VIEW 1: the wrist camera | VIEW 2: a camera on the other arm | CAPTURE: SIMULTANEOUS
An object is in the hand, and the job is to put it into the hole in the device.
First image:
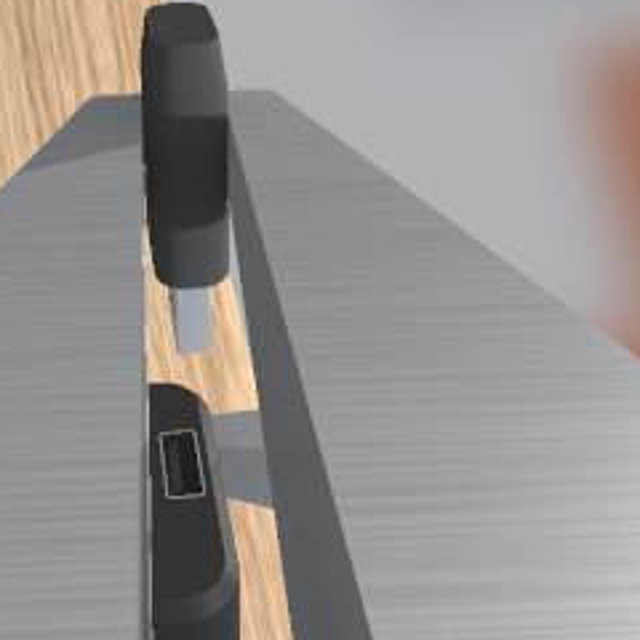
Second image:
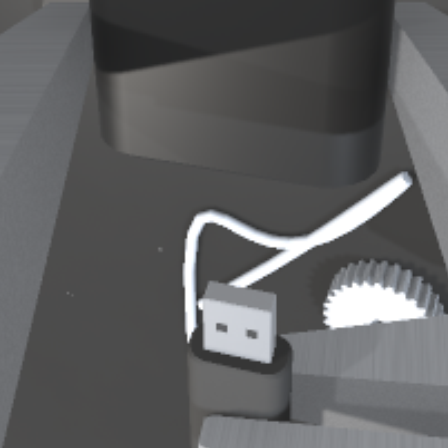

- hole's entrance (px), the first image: [181, 463]
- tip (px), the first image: [188, 326]
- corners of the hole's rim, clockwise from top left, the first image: [161, 434], [193, 431], [203, 493], [168, 497]
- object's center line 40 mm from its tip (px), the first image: [181, 52]
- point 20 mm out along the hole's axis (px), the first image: [177, 354]
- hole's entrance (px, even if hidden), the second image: [218, 154]
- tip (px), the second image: [239, 296]
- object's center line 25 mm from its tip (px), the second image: [239, 398]
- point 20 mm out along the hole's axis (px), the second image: [220, 251]
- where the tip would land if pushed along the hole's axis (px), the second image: [239, 163]
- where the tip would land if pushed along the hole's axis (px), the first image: [193, 481]
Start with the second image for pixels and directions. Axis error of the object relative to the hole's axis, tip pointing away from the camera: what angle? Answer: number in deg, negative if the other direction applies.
0
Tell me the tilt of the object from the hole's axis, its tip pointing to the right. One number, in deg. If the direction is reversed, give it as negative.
0
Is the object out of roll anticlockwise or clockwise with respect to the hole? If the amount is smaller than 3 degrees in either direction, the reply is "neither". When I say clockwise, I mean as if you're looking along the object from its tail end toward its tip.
neither
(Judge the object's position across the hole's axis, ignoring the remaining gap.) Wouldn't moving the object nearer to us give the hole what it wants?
No
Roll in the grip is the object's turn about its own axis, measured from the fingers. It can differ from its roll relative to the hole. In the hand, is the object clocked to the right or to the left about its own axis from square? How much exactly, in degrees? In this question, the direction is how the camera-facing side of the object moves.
left, 4 degrees
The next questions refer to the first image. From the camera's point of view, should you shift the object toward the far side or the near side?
The far side
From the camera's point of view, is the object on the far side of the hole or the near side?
The near side
